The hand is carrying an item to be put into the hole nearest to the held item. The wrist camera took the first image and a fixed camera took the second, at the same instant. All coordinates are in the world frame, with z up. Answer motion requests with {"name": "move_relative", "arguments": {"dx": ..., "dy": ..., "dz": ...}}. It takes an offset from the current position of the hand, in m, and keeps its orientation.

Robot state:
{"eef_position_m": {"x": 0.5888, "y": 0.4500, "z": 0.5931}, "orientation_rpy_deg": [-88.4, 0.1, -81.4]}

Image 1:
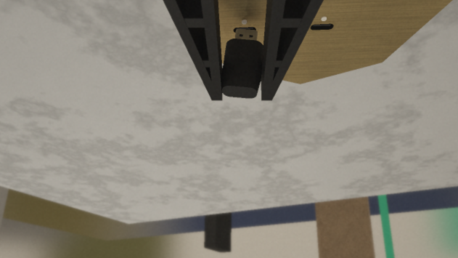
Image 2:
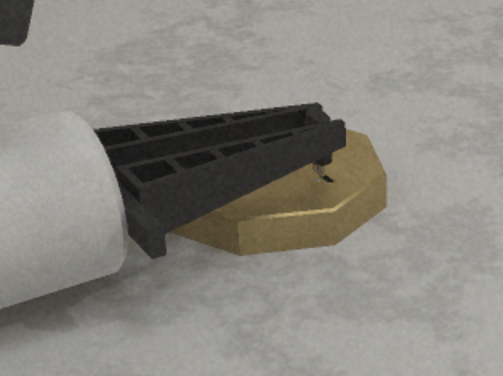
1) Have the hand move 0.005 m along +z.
{"name": "move_relative", "arguments": {"dx": 0.0000, "dy": 0.0000, "dz": 0.0050}}
